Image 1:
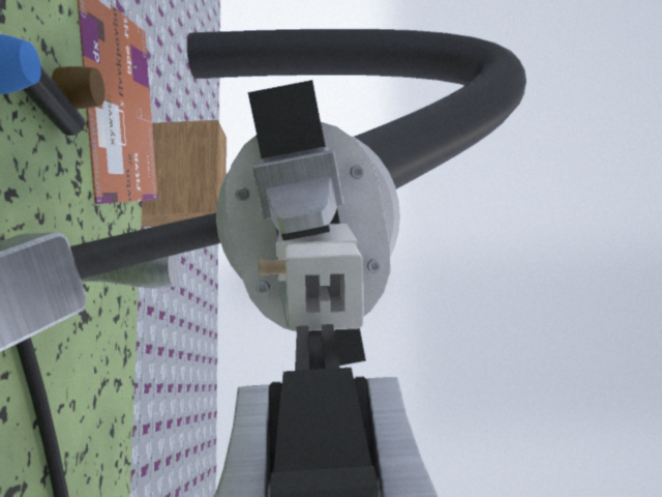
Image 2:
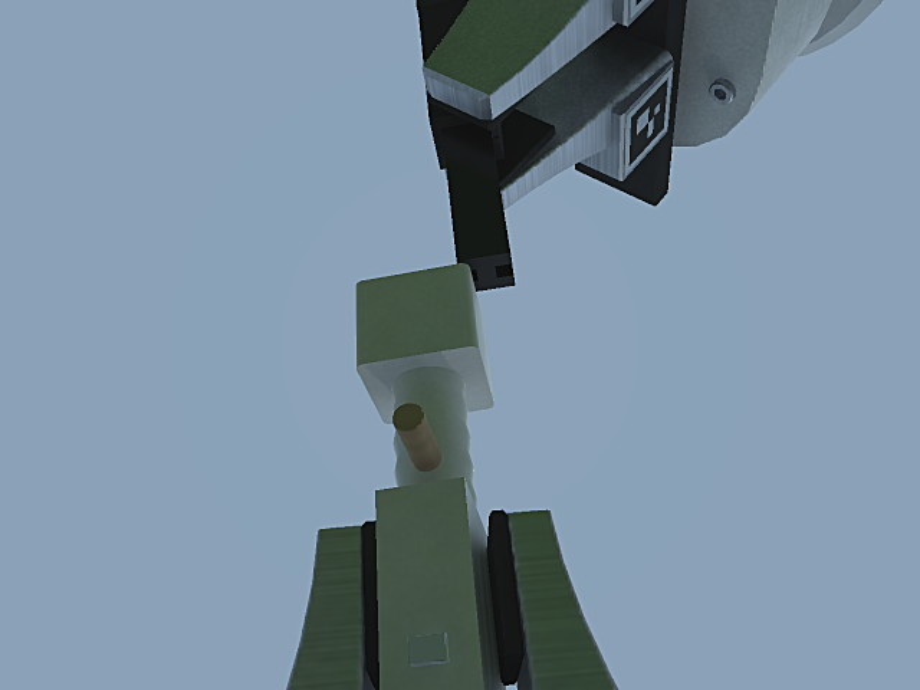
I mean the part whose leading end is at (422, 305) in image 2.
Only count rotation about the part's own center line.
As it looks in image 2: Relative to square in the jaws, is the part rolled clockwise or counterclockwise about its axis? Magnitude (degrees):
Counterclockwise, 10°

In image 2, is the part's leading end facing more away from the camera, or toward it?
Away

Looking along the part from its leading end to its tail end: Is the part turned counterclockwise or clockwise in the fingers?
Clockwise

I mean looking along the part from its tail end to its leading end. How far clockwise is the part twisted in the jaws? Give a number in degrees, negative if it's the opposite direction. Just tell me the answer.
-10

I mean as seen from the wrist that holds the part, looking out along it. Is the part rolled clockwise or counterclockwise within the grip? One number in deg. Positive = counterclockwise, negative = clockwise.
10
